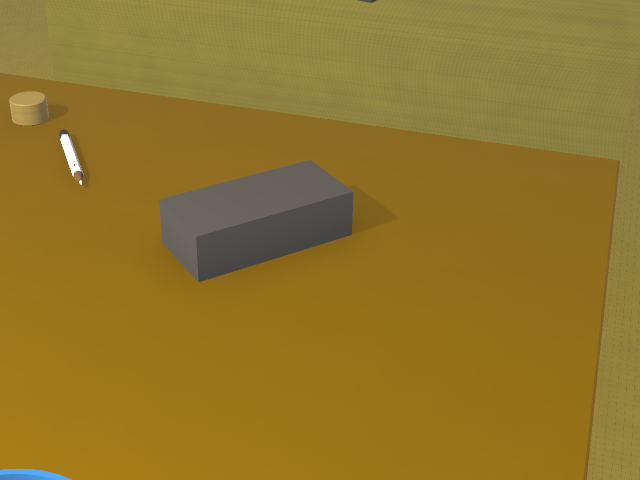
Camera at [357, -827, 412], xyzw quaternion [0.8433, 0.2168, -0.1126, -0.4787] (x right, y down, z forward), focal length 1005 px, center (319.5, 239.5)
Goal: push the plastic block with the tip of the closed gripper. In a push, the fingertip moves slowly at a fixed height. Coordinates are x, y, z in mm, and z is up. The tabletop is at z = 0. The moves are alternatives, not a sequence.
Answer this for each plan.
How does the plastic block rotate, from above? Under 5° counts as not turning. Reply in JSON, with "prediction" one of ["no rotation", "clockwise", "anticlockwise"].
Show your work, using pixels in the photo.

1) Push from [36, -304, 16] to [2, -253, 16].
Center of mass: [257, 217]
Path: [261, 271] to [258, 227]
The line of the push goes through the center of mass.
That leaves almost no lever to turn it.
Answer: {"prediction": "no rotation"}

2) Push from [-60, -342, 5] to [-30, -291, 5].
Center of mass: [257, 217]
Path: [124, 272] to [196, 251]
The line of the push goes through the center of mass.
That leaves almost no lever to turn it.
Answer: {"prediction": "no rotation"}
